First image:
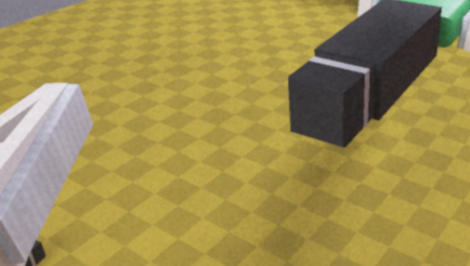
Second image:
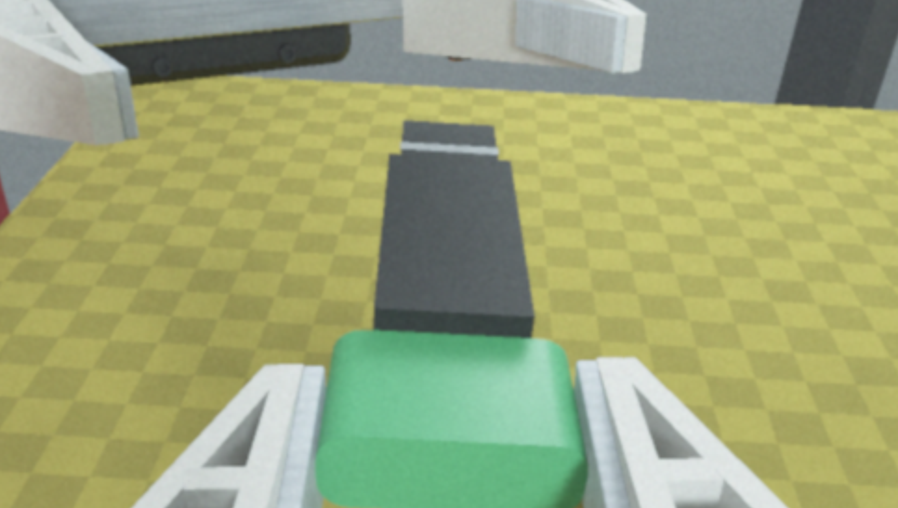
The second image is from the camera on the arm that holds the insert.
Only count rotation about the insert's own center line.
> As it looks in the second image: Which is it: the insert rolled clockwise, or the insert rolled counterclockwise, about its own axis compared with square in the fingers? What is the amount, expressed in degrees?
clockwise, 5°
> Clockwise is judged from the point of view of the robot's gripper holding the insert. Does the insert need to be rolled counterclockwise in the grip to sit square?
yes
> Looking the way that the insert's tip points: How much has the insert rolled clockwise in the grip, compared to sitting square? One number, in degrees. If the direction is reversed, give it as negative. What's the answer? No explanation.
5
